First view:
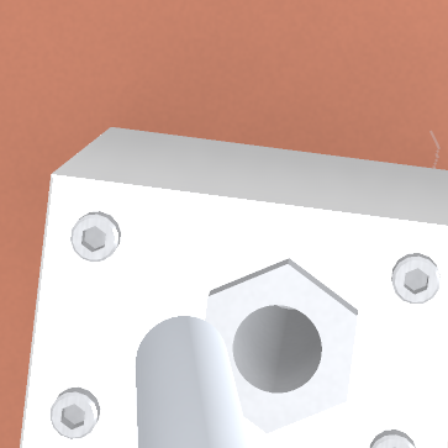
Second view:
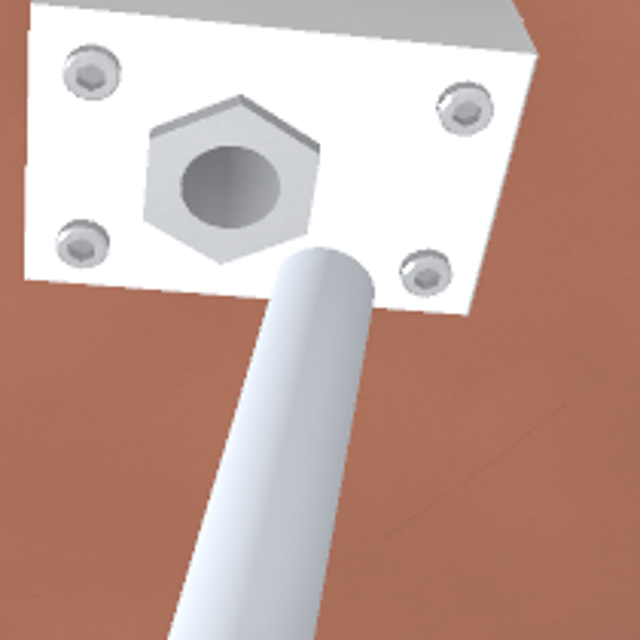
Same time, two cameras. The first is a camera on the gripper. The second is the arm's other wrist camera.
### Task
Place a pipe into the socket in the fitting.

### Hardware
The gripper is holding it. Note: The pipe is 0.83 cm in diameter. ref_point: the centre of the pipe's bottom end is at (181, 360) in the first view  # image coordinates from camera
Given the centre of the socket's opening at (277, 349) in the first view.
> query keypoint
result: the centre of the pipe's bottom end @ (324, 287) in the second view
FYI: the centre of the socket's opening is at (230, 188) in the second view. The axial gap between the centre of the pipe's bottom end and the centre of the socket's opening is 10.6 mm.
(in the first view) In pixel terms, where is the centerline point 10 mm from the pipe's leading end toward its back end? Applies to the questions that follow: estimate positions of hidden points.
(188, 407)
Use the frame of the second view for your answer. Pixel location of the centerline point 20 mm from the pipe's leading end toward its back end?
(281, 472)
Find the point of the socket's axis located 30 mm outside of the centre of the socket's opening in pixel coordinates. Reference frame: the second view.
(226, 441)
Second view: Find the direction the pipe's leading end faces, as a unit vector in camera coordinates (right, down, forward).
[0.19, -0.48, 0.86]
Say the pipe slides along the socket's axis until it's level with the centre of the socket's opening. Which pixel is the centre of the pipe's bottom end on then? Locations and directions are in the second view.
(317, 213)
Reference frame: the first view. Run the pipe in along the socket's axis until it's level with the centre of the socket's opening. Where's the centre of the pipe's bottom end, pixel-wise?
(198, 319)
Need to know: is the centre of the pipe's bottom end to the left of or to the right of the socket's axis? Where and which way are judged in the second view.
right
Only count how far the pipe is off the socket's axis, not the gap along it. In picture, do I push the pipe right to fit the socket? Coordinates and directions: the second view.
No
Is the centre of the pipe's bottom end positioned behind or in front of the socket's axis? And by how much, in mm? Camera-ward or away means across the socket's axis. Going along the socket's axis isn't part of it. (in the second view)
behind, 3 mm
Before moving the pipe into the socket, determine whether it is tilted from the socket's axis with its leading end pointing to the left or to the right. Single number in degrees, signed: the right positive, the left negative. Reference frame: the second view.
+12
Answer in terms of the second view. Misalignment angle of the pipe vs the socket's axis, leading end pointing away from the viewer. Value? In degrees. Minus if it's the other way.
+1
